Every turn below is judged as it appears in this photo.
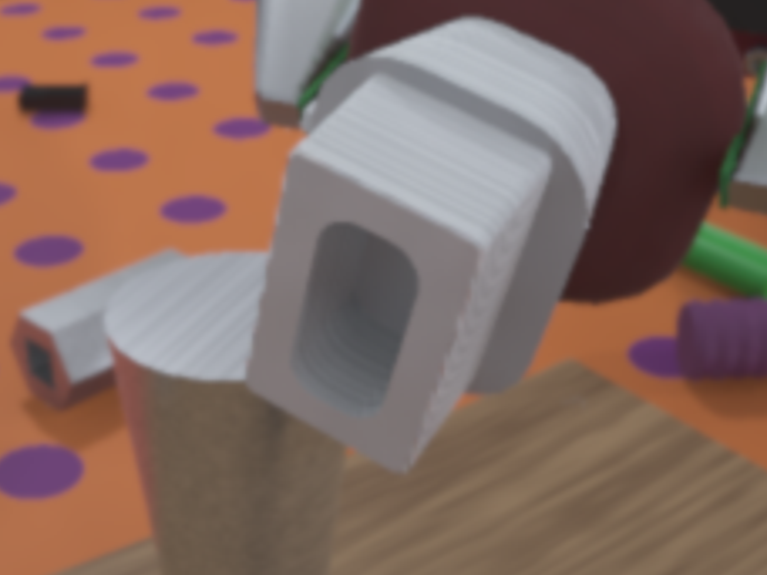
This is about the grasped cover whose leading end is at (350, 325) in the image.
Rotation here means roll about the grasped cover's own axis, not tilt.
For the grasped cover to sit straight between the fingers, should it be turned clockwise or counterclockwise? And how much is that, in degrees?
17° counterclockwise
